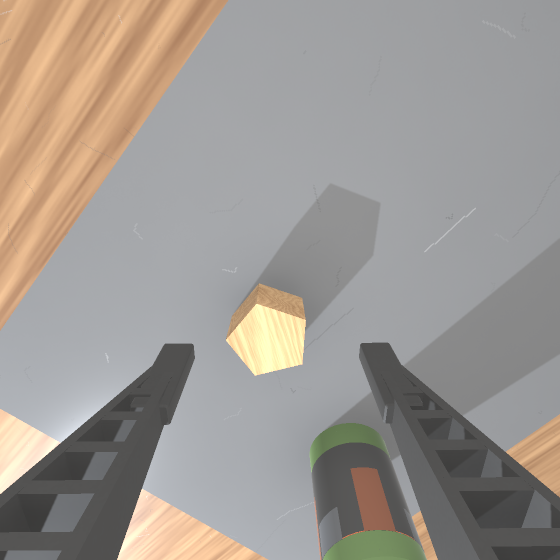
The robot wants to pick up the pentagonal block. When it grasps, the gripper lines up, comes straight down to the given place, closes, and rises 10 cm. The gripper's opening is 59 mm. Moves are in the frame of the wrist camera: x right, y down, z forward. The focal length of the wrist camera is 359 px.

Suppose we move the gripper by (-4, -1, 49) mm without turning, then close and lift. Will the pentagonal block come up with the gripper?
Yes.
